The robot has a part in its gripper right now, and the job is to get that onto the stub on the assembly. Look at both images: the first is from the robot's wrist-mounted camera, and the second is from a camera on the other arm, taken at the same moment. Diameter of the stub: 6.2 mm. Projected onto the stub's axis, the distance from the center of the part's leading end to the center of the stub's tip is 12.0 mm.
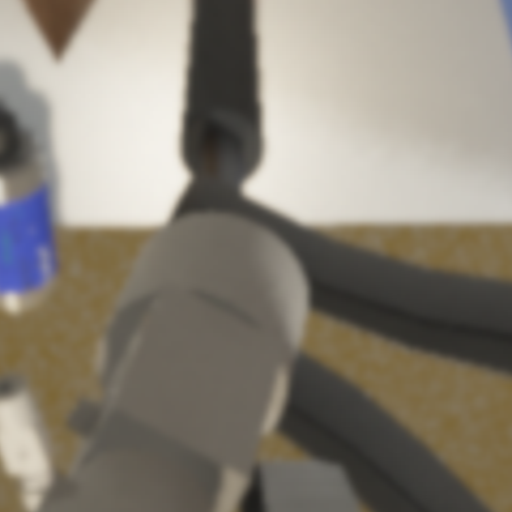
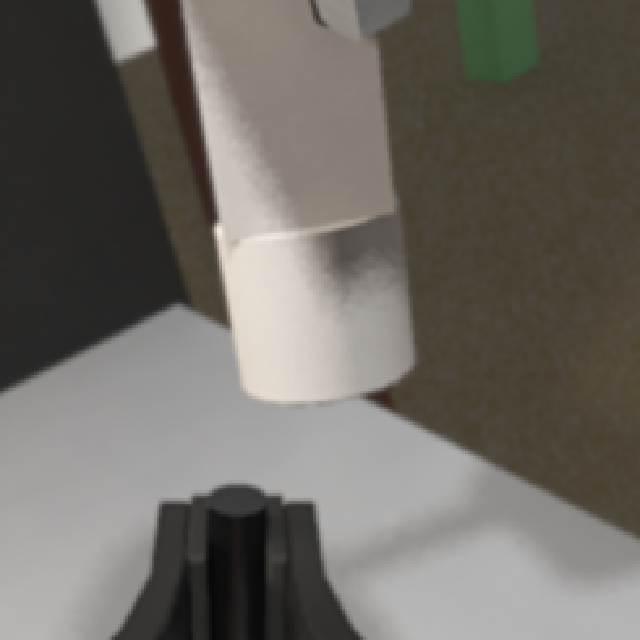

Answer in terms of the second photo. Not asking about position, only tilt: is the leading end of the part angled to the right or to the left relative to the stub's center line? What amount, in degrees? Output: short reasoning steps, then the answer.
Leading end at [328, 372]
30 mm back along its center line: [282, 41]
If it were straight, that would be at [344, 41]
The difference has a component of 61.4 px to the left
At about 11.77 px/mm, that's 61.4 / 11.77 = 5.2 mm
Its back end leans asin(5.2 / 30) = 10° that way, so its leading end points to the right
=> 10 deg right

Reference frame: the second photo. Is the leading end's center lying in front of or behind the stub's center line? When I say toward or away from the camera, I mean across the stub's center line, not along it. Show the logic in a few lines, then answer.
The second photo: leading end at [328, 372], stub at [237, 499]
The first photo: leading end at [219, 289], stub at [218, 331]
Let g be the gap along the axis, d the offset away from the second photo's camera, and s the offset to the right in the second photo
s ≈ 8.8 mm
In the second photo it looks 12.4 mm out along the axis: 0.86 g + 0.52 d - 0.02 s = 12.4
In the first photo it looks 0.0 mm across the axis (right is positive): -0.89 d + 0.46 s = 0.0
Solving: g = 11.9 mm, d = 4.5 mm
=> Behind

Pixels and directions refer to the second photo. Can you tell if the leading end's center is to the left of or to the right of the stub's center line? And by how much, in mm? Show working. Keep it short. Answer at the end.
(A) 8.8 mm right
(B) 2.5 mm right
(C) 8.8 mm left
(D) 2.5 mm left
Leading end at [328, 372], stub at [237, 499]
Gap along the axis ≈ 12.0 mm
Pushed straight on, it lands at [323, 478]
Its miss has a component of 85.2 px to the right
Scale that way ≈ 9.71 px/mm
Offset = 85.2 / 9.71 = 8.8 mm
=> A

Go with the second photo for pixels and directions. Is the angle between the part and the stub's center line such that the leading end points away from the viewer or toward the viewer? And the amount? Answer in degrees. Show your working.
If it were straight, the part would be seen about 65° from end-on
It's seen about 71° from end-on
Its back end leans 71 - 65 = 6° away from the viewer, so its leading end points toward the viewer
=> 6 deg toward
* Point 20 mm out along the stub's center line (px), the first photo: [217, 421]
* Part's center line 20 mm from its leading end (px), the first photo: [179, 403]
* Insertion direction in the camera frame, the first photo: [0.13, -0.23, 0.96]
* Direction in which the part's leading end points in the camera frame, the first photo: [0.28, -0.33, 0.90]
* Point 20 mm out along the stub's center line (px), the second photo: [237, 311]
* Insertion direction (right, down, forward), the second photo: [0.00, 0.82, 0.58]
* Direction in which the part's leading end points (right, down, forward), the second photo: [0.17, 0.86, 0.48]
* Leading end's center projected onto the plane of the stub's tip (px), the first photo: [220, 243]
